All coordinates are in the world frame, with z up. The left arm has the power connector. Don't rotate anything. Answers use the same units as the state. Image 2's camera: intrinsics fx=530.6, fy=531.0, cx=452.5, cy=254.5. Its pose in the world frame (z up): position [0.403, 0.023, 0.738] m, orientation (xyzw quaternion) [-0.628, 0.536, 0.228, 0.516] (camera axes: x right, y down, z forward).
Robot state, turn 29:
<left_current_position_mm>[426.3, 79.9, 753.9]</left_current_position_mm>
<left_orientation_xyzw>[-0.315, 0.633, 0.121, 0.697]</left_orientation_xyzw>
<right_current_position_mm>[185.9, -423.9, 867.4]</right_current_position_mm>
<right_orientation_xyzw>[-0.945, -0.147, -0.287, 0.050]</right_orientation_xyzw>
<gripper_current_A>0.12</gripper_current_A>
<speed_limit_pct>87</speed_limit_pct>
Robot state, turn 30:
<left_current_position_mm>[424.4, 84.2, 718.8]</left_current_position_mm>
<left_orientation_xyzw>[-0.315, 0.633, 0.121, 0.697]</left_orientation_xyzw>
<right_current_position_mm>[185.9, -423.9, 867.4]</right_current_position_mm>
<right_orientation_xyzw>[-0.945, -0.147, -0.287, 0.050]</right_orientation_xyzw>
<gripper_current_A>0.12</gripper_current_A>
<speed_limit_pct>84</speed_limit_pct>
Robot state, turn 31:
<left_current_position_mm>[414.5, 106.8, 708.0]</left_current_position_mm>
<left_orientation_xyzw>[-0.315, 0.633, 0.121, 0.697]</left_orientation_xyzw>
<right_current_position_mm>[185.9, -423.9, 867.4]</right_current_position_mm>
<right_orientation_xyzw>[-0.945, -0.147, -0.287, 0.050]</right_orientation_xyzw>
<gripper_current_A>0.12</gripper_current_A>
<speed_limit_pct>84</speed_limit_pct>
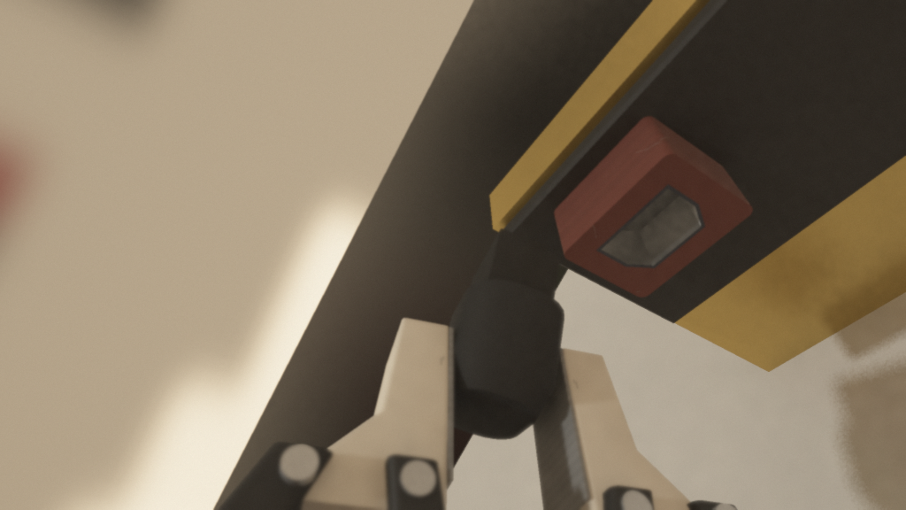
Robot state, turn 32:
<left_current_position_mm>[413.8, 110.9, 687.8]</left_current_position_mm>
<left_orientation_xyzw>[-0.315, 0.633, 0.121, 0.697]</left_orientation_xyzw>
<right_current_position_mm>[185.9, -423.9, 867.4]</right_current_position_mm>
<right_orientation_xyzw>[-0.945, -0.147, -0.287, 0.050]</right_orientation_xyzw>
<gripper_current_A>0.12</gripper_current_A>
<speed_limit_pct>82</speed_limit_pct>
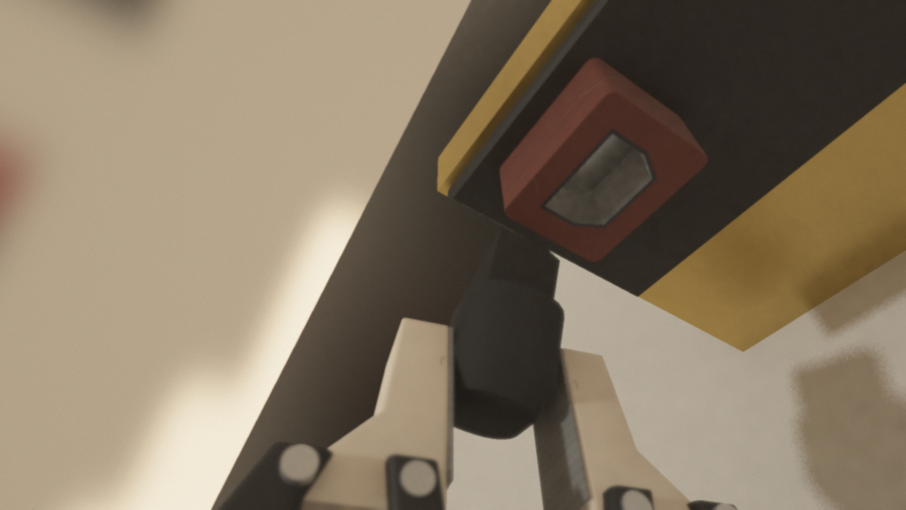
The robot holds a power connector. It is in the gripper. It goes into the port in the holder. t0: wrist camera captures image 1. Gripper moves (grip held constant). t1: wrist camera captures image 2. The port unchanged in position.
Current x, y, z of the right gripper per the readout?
[185.9, -423.9, 867.4]
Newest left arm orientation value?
[-0.315, 0.633, 0.121, 0.697]
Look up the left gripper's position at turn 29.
[426.3, 79.9, 753.9]
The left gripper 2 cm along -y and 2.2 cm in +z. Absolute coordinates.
[413.8, 90.9, 709.8]
